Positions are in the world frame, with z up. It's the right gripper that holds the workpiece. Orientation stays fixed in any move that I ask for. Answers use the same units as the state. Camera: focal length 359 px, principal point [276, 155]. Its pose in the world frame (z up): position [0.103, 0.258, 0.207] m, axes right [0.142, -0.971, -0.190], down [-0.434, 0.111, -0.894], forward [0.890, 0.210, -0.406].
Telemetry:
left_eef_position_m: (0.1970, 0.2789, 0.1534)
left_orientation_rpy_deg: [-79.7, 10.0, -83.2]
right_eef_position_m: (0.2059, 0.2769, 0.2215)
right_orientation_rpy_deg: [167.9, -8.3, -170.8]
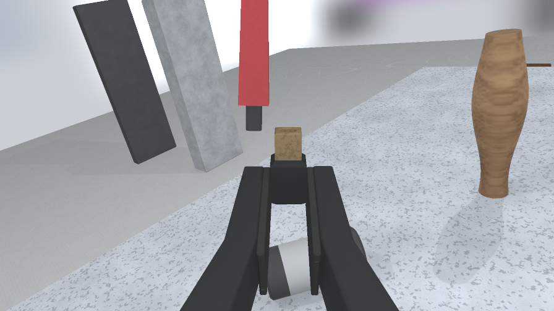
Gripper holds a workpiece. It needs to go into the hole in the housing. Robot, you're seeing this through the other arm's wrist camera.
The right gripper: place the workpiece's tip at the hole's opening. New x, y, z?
(0.2079, 0.2673, 0.2195)

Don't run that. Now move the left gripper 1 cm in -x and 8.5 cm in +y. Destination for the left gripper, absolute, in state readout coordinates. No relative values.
(0.1870, 0.3639, 0.1534)
